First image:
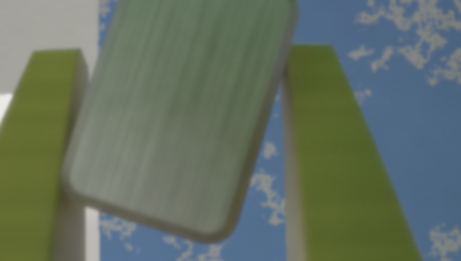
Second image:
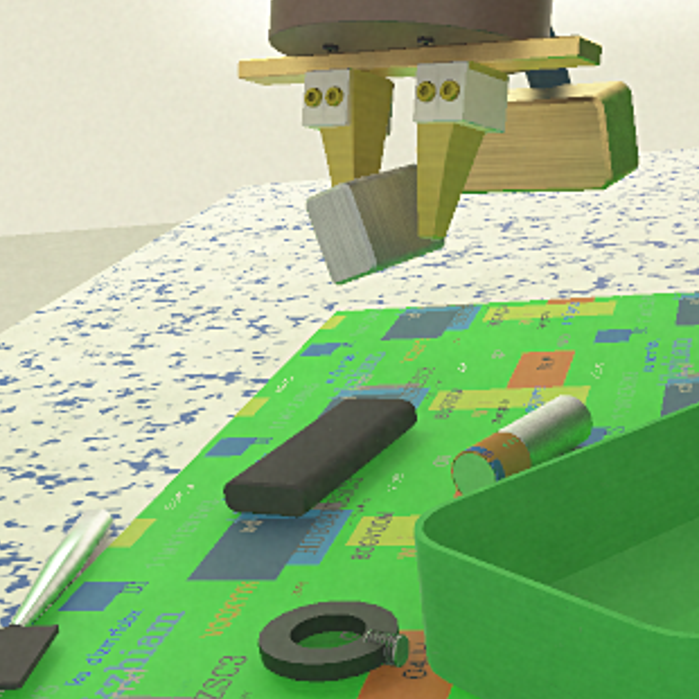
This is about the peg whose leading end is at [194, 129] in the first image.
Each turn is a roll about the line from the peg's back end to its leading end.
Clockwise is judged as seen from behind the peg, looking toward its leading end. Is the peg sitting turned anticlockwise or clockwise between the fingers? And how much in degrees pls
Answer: 18.1° clockwise
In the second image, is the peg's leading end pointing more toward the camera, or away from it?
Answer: toward
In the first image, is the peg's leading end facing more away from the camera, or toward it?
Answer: away
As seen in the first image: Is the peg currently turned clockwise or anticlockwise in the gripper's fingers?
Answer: clockwise
